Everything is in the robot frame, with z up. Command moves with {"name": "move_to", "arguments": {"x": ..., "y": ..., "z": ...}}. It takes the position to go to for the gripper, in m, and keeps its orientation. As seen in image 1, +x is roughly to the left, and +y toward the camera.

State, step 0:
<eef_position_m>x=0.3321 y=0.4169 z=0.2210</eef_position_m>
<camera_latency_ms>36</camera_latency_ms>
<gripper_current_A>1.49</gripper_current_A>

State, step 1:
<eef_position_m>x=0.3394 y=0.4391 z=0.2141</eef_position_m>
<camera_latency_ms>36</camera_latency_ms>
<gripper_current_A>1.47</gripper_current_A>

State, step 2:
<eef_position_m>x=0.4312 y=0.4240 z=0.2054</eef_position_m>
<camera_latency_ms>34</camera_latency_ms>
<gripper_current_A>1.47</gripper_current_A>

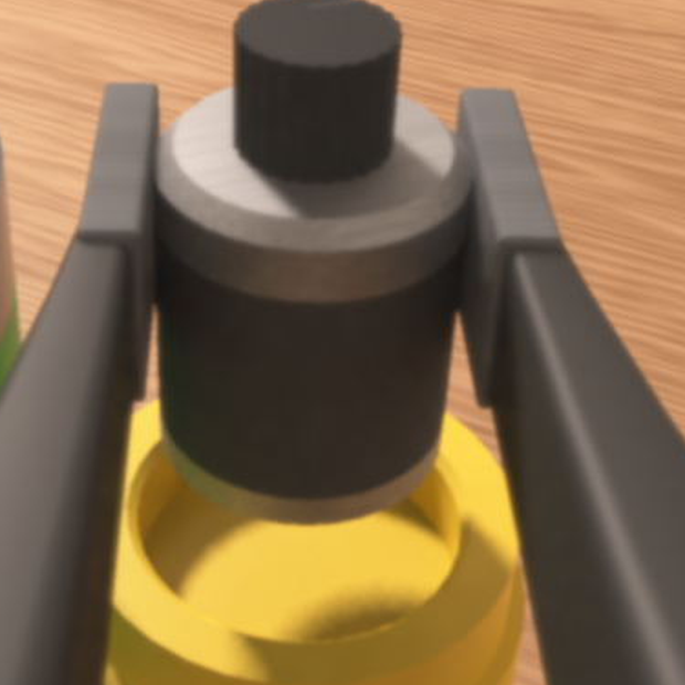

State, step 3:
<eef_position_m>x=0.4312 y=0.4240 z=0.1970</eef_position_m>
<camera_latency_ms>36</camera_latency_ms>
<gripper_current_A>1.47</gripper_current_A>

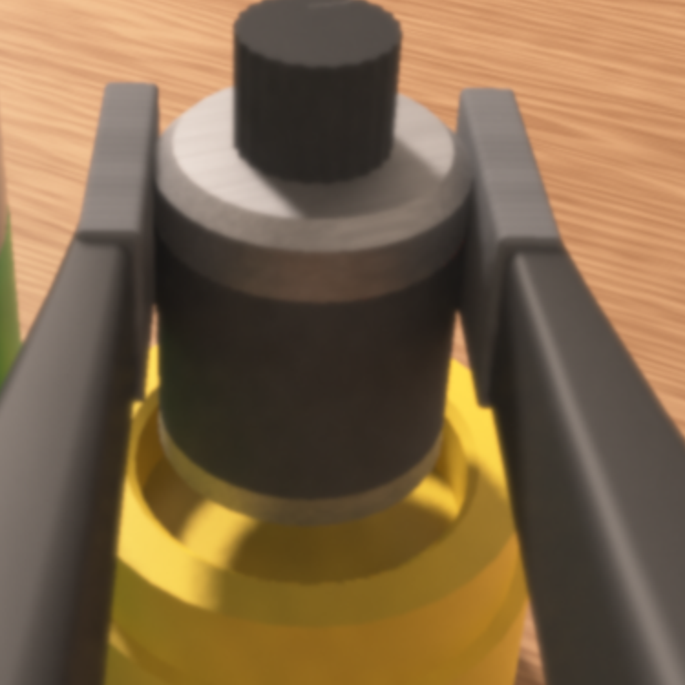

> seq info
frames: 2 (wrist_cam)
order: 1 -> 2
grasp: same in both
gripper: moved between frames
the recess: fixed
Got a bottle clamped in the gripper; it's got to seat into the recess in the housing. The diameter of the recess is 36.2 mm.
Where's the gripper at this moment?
x=0.4312 y=0.4240 z=0.1970
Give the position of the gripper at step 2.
x=0.4312 y=0.4240 z=0.2054
